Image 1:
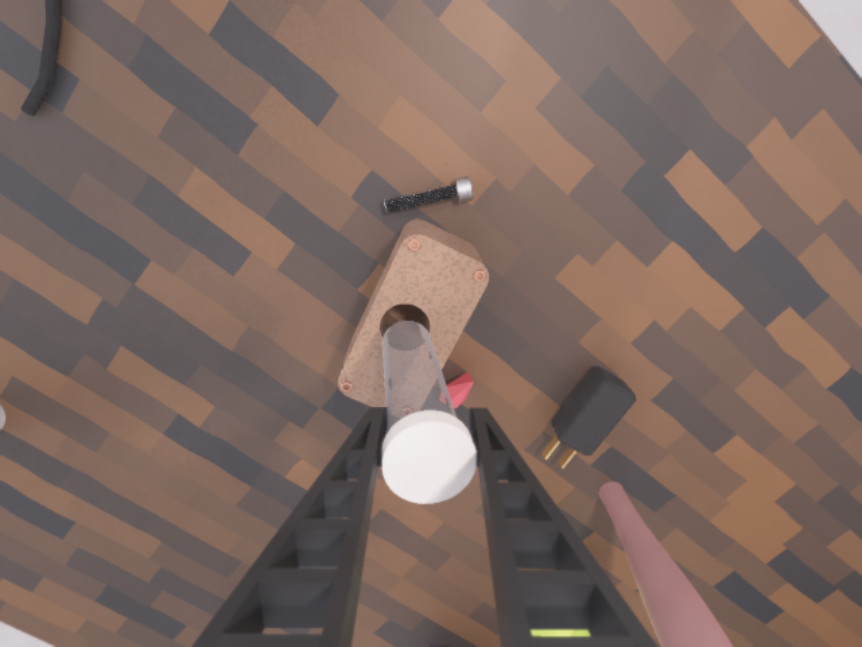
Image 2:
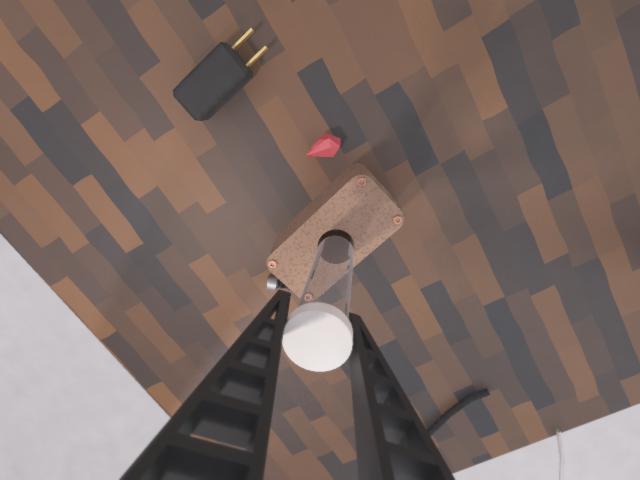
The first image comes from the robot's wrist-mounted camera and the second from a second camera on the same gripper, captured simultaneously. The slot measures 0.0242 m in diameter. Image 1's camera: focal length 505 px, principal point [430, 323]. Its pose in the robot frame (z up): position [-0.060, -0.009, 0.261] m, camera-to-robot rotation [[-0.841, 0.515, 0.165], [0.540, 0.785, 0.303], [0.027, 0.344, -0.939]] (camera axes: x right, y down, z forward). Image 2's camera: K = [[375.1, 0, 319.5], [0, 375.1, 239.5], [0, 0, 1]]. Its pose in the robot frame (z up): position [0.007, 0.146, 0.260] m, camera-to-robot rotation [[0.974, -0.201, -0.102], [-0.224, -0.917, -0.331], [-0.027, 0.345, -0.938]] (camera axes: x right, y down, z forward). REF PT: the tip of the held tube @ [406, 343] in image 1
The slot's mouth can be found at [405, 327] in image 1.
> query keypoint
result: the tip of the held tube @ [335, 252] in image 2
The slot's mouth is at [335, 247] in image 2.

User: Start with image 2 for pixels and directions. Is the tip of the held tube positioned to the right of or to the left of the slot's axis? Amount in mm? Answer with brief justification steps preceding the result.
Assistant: Leading end at [335, 252], slot at [335, 247]
Gap along the axis ≈ 14.8 mm
Pushed straight in, it lands at [335, 243]
Its miss has a component of 0.3 px to the left
Scale that way ≈ 1.54 px/mm
Offset = 0.3 / 1.54 = 0.2 mm
Answer: left, 0.2 mm
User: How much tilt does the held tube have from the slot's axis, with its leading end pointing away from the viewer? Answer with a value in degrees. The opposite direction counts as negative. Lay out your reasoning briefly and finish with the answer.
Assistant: Leading end at [335, 252]
50 mm back along its center line: [327, 289]
If it were straight, that would be at [337, 291]
The difference has a component of 1.6 px toward the viewer
At about 1.84 px/mm, that's 1.6 / 1.84 = 0.9 mm
Its rear end leans asin(0.9 / 50) = 1° that way, so its leading end points away from the viewer
Answer: 1
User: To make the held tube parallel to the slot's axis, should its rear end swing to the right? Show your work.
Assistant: Leading end at [335, 252]
50 mm back along its center line: [327, 289]
If it were straight, that would be at [337, 291]
The difference has a component of 9.1 px to the left
At about 2.06 px/mm, that's 9.1 / 2.06 = 4.4 mm
Its rear end leans asin(4.4 / 50) = 5° that way, so its leading end points to the right
Answer: yes
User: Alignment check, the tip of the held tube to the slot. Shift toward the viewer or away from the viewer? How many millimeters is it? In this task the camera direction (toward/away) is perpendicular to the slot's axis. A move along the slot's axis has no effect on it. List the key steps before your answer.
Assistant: Image 2: leading end at [335, 252], slot at [335, 247]
Image 1: leading end at [406, 343], slot at [405, 327]
Let g be the gap along the axis, d the offset away from image 2's camera, and s the offset to the right in image 2
s ≈ -0.2 mm
In image 2 it looks 3.3 mm out along the axis: 0.36 g + 0.93 d = 3.3
In image 1 it looks 7.0 mm out along the axis: 0.35 g - 0.84 d + 0.42 s = 7.0
Solving: g = 14.9 mm, d = -2.2 mm
Answer: away, 2.2 mm
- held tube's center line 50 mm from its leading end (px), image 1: [416, 393]
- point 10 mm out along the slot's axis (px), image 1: [404, 335]
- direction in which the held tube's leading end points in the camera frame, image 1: [-0.12, -0.33, 0.94]
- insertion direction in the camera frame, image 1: [-0.03, -0.34, 0.94]
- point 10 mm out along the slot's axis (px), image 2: [336, 252]
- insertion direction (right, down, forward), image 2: [0.03, -0.35, 0.94]
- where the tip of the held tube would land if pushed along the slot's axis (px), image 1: [407, 331]
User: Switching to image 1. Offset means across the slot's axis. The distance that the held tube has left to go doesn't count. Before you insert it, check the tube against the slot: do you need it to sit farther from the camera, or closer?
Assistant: Closer
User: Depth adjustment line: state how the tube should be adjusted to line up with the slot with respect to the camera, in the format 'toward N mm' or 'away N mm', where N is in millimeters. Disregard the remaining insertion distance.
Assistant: toward 1.9 mm
